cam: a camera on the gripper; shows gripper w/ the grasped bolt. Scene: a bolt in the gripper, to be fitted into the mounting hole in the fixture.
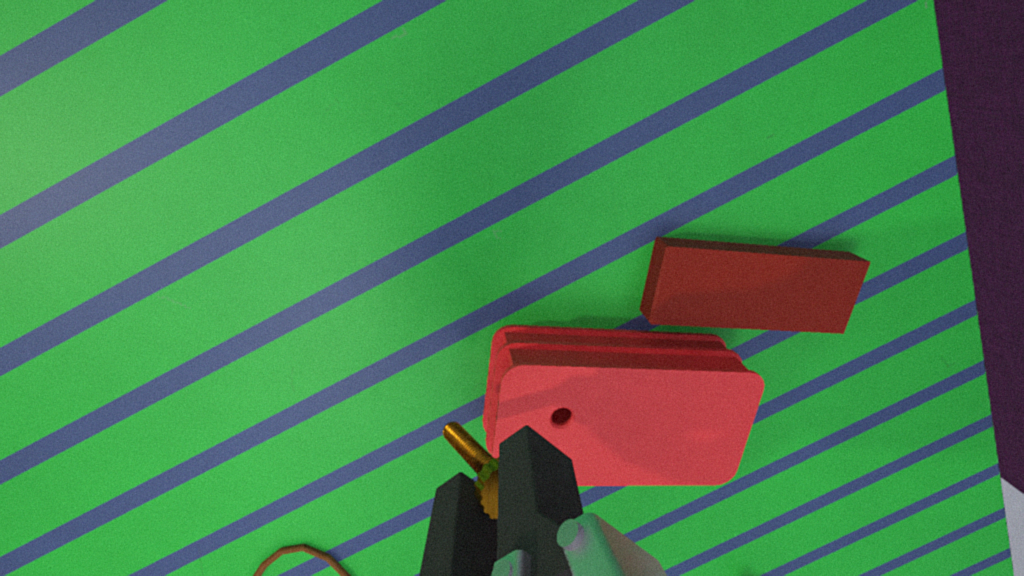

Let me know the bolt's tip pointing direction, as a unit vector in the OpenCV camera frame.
[-0.43, -0.12, 0.90]

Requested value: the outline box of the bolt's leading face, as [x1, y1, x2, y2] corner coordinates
[442, 421, 460, 440]

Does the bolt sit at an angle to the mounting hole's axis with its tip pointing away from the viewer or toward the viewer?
Away

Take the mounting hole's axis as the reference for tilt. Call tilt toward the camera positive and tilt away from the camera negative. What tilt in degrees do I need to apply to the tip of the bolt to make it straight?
+11.0°

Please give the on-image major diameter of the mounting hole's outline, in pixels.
22 px

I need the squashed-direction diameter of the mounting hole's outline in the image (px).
17 px

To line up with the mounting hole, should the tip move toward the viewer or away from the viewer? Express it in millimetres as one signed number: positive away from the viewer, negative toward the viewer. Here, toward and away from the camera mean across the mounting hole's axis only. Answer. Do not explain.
8.1

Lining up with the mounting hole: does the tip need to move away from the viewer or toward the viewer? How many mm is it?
Away, 8.1 mm

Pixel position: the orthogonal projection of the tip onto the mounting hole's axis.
(565, 426)

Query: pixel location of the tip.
(451, 430)

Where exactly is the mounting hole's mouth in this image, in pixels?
(562, 418)

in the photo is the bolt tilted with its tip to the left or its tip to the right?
left

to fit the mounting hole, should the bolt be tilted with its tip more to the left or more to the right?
right

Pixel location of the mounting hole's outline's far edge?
(563, 426)

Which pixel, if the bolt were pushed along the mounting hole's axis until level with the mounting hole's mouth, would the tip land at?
(451, 421)

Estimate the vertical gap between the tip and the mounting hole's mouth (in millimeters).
4.4 mm

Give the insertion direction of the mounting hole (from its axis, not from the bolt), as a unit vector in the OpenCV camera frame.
[-0.14, -0.38, 0.91]

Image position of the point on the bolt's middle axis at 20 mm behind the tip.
(476, 457)
